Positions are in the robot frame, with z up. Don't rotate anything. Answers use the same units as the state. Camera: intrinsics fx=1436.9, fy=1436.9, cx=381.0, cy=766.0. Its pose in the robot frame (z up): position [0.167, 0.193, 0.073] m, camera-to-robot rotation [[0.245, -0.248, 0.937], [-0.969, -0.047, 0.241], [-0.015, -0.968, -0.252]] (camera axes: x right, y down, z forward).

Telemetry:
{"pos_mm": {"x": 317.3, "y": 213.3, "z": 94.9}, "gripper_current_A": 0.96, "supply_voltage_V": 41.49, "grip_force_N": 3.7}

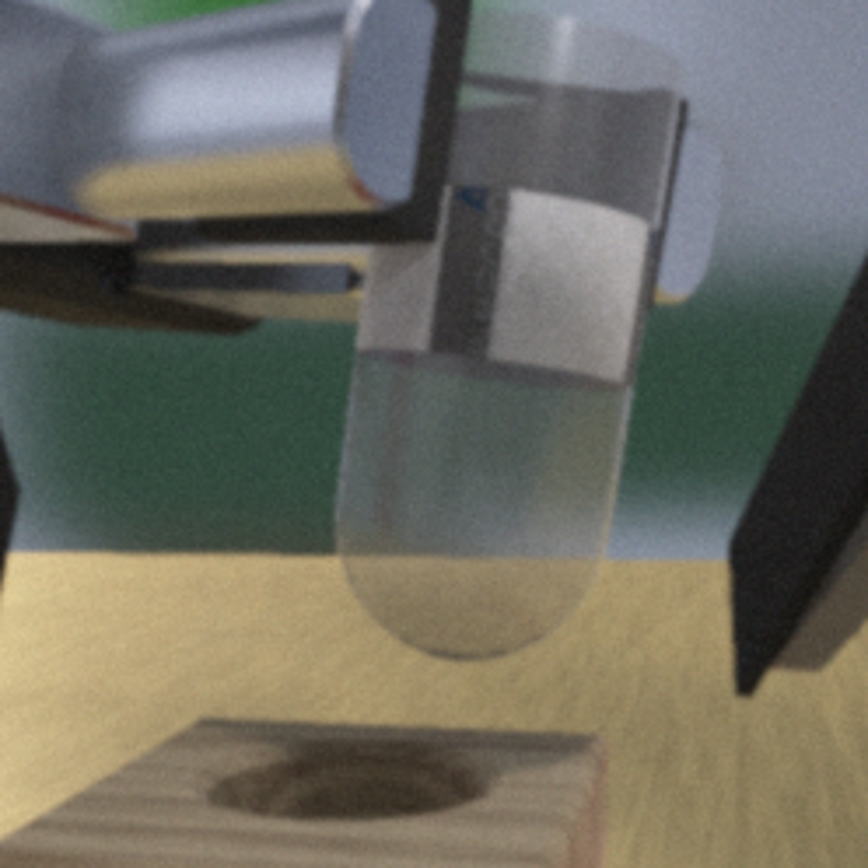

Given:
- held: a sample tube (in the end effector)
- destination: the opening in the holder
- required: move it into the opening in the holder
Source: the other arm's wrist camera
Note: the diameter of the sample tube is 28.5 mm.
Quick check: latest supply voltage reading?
41.49 V
